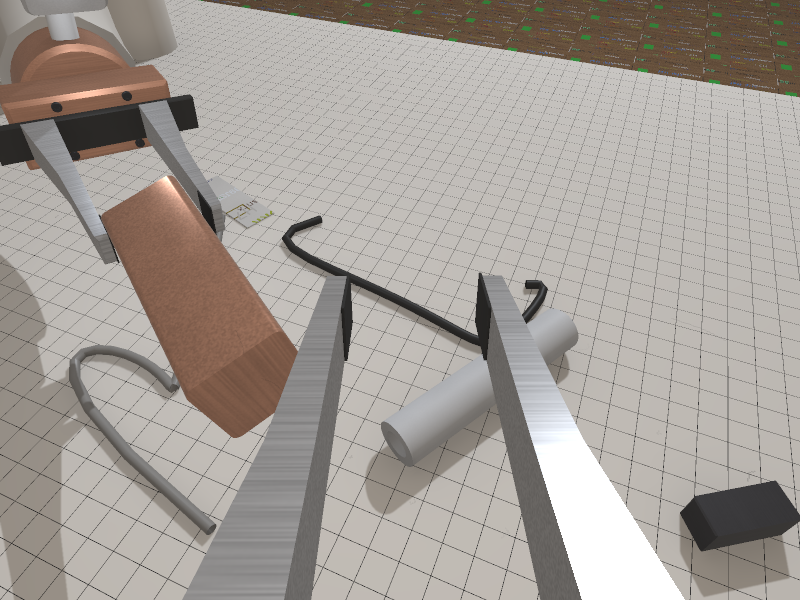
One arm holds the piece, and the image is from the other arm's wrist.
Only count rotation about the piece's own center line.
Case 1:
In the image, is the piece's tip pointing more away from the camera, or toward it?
Toward
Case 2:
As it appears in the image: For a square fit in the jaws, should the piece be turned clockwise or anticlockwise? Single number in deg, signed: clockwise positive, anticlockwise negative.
+20
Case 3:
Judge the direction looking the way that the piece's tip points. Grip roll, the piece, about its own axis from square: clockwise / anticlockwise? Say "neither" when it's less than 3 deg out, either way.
Clockwise
